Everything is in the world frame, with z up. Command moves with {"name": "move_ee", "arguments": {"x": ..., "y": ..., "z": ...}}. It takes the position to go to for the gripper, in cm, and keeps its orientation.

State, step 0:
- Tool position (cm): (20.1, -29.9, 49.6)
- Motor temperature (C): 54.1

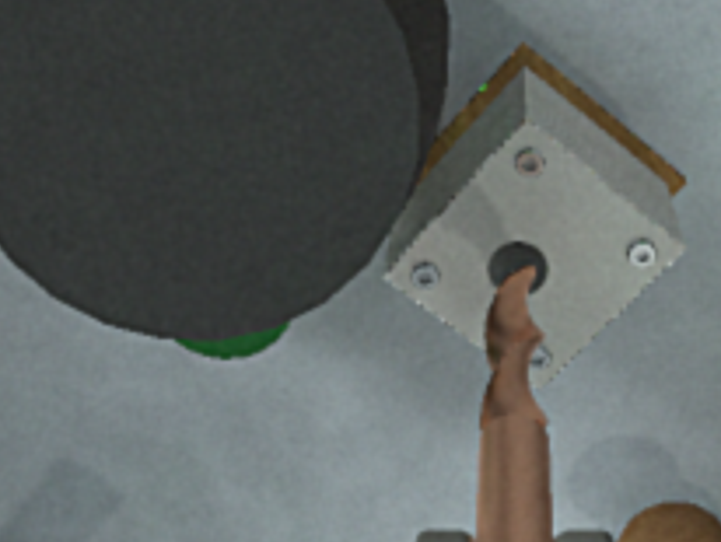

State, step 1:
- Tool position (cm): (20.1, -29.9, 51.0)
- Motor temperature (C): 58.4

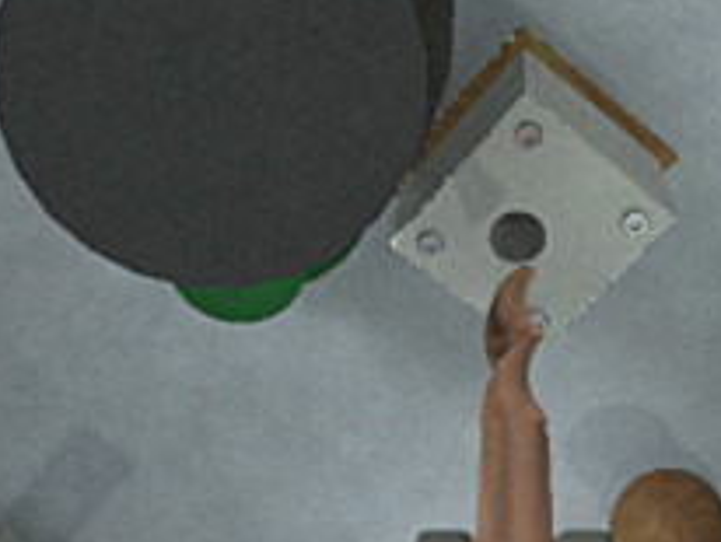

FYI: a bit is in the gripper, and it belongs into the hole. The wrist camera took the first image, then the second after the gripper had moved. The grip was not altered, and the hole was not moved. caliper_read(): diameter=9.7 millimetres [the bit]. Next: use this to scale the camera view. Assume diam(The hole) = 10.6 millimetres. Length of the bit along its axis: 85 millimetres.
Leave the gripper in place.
{"name": "move_ee", "arguments": {"x": 20.1, "y": -29.9, "z": 51.0}}
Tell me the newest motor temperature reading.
58.4 C
